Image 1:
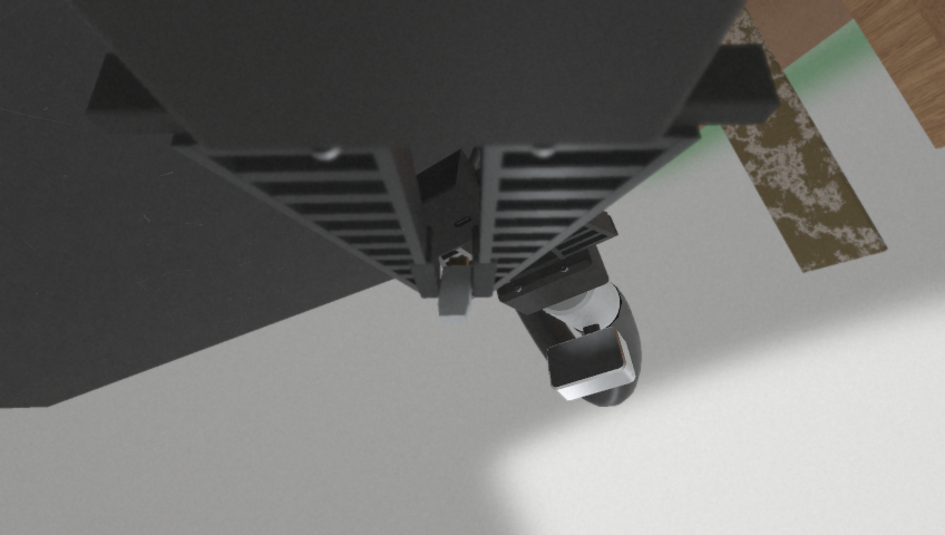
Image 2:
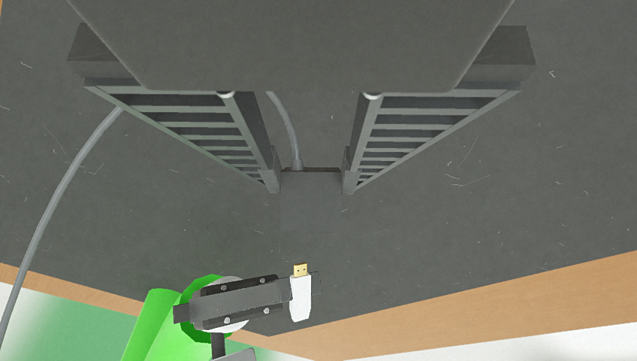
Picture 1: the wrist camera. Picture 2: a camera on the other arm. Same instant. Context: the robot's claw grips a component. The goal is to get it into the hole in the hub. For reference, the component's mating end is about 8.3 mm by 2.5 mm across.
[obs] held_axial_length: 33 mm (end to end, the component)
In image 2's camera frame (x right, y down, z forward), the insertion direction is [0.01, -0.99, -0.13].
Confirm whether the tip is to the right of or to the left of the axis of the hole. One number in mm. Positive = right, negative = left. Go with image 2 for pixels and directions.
2
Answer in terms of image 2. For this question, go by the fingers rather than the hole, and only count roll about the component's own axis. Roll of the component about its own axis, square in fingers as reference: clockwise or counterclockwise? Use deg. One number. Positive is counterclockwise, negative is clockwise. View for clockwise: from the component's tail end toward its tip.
4.0
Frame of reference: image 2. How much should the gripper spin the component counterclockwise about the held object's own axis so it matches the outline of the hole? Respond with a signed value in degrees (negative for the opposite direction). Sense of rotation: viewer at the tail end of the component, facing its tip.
28.6
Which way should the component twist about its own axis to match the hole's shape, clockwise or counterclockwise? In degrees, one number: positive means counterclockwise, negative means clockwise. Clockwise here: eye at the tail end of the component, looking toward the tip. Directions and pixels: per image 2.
28.6
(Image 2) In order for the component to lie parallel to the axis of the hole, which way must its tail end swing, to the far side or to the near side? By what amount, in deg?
0.8° to the far side
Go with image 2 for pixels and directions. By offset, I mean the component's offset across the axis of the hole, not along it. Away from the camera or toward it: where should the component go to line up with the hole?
Away from it
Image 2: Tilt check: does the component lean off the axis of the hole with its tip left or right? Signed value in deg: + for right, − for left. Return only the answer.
0.1
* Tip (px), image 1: (458, 258)
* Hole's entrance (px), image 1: (462, 222)
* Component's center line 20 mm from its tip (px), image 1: (455, 293)
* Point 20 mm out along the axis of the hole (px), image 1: (459, 250)
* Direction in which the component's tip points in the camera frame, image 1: [0.04, -0.66, 0.75]
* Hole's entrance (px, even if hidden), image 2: (297, 226)
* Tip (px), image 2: (300, 263)
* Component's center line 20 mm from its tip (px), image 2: (300, 296)
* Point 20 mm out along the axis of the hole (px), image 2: (297, 260)
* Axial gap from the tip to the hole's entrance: 21 mm
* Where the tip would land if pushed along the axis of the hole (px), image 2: (300, 228)
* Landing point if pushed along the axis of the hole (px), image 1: (462, 228)
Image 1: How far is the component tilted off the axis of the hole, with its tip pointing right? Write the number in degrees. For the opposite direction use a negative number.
-0.5
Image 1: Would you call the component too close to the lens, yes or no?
No
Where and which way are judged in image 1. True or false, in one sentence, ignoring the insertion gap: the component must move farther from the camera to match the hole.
False, it must not move farther from the camera.
